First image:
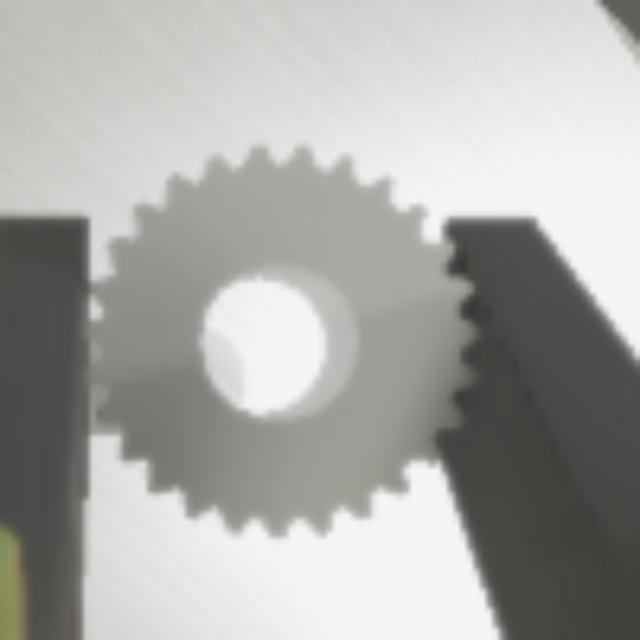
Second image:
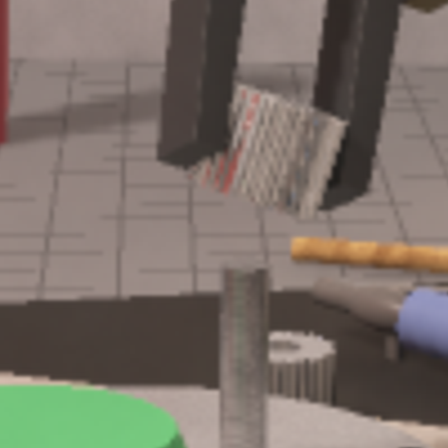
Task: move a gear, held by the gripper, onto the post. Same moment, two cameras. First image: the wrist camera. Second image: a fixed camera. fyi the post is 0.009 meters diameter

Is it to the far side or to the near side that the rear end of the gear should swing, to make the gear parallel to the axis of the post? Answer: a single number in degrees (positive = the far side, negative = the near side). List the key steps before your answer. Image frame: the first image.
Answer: Leading end at [257, 345]
10 mm back along its center line: [268, 344]
If it were straight, that would be at [318, 341]
The difference has a component of 46.0 px to the near side
At about 13.93 px/mm, that's 46.0 / 13.93 = 3.3 mm
Its rear end leans asin(3.3 / 10) = 19° that way, so its leading end points to the far side
So: +19

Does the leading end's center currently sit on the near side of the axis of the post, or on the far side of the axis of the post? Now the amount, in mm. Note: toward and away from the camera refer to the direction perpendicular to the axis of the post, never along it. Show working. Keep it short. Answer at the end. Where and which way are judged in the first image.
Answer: The first image: leading end at [257, 345], post at [193, 383]
The second image: leading end at [252, 198], post at [245, 264]
Let g be the gap along the axis, d the offset away from the first image's camera, and s the offset downward in the first image
s ≈ -2.5 mm
In the first image it looks 4.6 mm out along the axis: 0.36 g + 0.93 d + 0.02 s = 4.6
In the second image it looks 12.1 mm out along the axis: 0.97 g - 0.1 d + 0.23 s = 12.1
Solving: g = 13.1 mm, d = -0.1 mm
So: 0.1 mm to the near side
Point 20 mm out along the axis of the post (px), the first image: [301, 380]
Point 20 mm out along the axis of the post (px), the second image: [247, 158]
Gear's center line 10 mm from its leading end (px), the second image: [269, 146]
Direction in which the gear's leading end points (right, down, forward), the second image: [-0.32, 0.93, 0.18]
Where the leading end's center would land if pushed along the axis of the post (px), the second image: [251, 267]
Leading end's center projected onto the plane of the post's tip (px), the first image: [190, 350]
